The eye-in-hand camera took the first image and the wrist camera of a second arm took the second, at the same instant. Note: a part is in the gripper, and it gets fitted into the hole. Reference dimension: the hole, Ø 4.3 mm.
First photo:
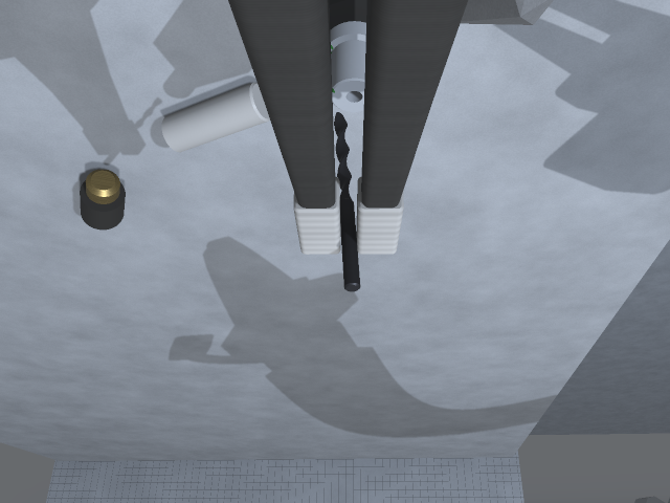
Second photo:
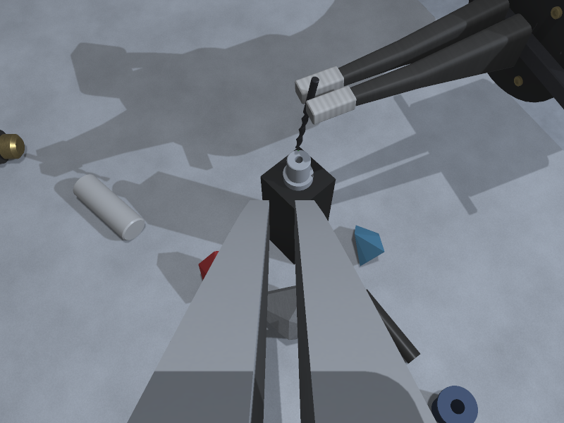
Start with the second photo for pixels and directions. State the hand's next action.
Tilt the part's rear end 7° left, pivoting on its leading end. Shift the part 0.9 mm right and 3.5 mm closer to the camera. Then slide it straight in.
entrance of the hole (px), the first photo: [354, 96]
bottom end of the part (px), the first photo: [340, 116]
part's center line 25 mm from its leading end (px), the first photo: [345, 192]
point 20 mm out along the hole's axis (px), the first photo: [354, 159]
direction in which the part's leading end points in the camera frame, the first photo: [-0.04, -0.83, 0.56]
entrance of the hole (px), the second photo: [298, 159]
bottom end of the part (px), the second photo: [297, 146]
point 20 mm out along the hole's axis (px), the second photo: [299, 137]
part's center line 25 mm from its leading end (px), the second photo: [305, 116]
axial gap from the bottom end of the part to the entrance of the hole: 7.1 mm
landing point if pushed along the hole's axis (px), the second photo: [297, 153]
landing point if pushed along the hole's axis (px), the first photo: [340, 95]
